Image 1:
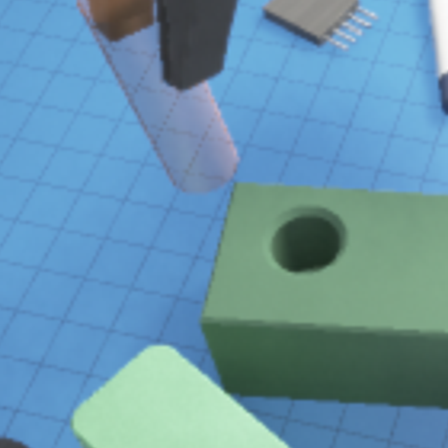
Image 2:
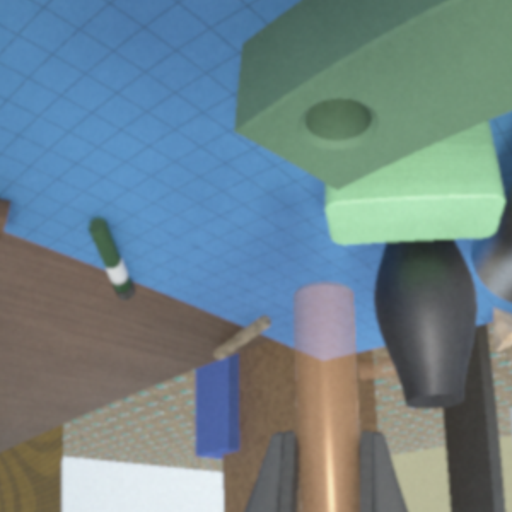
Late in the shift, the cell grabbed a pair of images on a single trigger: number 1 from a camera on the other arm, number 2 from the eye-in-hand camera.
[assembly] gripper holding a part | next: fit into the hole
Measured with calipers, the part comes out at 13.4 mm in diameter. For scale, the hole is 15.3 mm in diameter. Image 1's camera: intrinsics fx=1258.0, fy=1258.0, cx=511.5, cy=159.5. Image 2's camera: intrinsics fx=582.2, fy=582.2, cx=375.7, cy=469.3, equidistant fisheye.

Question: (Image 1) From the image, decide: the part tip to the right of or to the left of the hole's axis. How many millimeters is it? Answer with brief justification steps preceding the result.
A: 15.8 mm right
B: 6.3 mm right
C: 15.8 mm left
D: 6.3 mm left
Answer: Tip at (204, 167), hole at (305, 240)
Gap along the axis ≈ 36.3 mm
Pushed straight in, it lands at (235, 269)
Its miss has a component of 74.5 px to the left
Scale that way ≈ 4.73 px/mm
Offset = 74.5 / 4.73 = 15.8 mm
Answer: C
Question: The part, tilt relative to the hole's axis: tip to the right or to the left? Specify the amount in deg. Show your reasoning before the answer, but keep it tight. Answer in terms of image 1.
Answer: Tip at (204, 167)
30 mm back along its center line: (157, 71)
If it were straight, that would be at (171, 62)
The difference has a component of 16.0 px to the left
At about 6.0 px/mm, that's 16.0 / 6.0 = 2.7 mm
Its back end leans asin(2.7 / 30) = 5° that way, so its tip points to the right
Answer: 5° right
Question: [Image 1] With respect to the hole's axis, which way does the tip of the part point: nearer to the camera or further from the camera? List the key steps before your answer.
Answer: If it were straight, the part would be seen about 39° from end-on
It's seen about 37° from end-on
Its back end leans 39 - 37 = 2° nearer to the camera, so its tip points further from the camera
Answer: Further
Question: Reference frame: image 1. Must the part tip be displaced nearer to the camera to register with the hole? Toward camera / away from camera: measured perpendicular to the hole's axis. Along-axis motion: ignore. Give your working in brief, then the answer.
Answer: Image 1: tip at (204, 167), hole at (305, 240)
Image 2: tip at (323, 291), hole at (338, 125)
Let g be the gap along the axis, d the offset away from image 1's camera, and s the offset to the right in image 1
s ≈ -15.7 mm
In image 1 it looks 17.8 mm out along the axis: 0.57 g + 0.82 d + 0.04 s = 17.8
In image 2 it looks 37.2 mm out along the axis: 0.75 g - 0.32 d - 0.58 s = 37.2
Solving: g = 36.3 mm, d = -2.7 mm
Answer: No
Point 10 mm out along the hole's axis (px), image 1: (299, 214)
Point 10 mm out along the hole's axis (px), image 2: (340, 157)
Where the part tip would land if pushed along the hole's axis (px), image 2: (319, 164)
